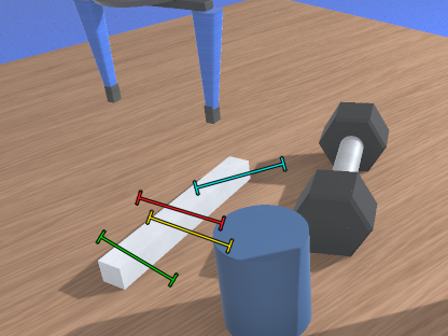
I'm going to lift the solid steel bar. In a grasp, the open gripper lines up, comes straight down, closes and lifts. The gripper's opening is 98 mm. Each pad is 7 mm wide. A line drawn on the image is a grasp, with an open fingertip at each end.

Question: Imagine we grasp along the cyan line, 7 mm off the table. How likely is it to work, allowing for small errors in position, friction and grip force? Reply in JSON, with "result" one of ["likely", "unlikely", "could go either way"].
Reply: {"result": "unlikely"}
